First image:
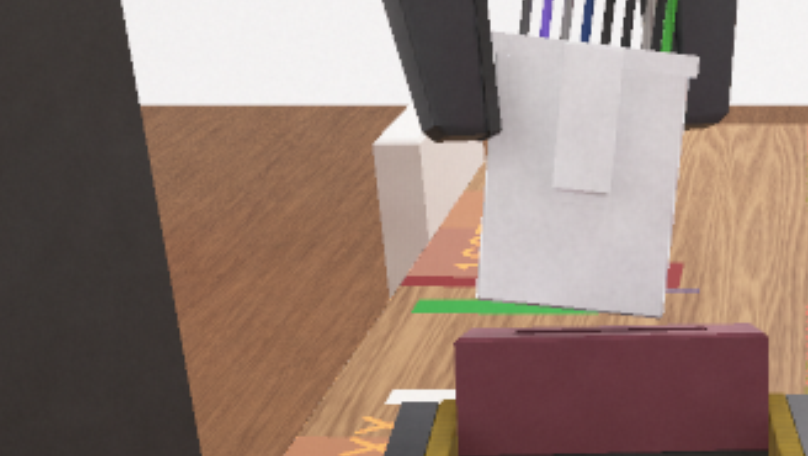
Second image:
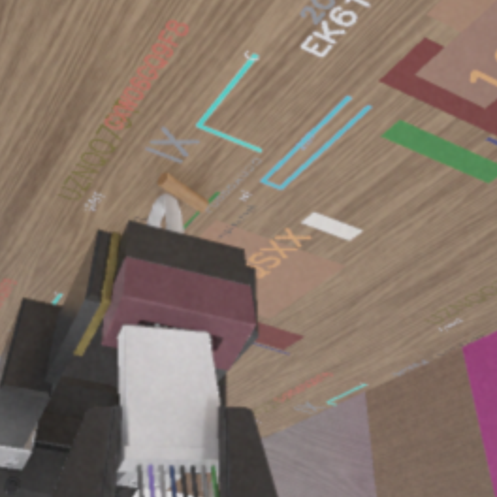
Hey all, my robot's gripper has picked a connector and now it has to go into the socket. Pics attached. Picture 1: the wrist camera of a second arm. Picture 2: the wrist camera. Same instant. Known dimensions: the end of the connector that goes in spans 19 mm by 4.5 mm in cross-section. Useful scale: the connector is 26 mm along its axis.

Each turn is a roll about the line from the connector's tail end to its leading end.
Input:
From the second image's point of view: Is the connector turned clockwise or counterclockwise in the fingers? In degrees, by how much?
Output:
clockwise, 20°
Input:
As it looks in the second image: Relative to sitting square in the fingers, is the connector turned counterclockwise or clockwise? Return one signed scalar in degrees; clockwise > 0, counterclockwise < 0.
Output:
20
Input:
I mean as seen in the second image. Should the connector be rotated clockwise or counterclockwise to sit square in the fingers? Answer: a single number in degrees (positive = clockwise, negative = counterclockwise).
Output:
-20
